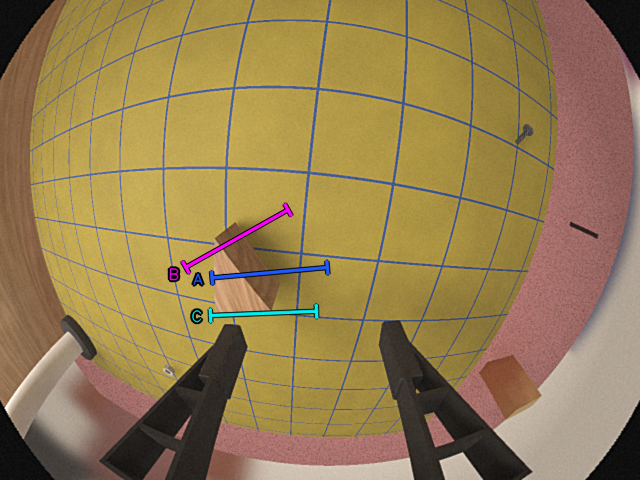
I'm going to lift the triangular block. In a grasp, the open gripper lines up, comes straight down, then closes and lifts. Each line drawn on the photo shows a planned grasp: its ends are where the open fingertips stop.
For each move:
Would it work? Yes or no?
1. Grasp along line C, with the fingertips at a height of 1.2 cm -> No
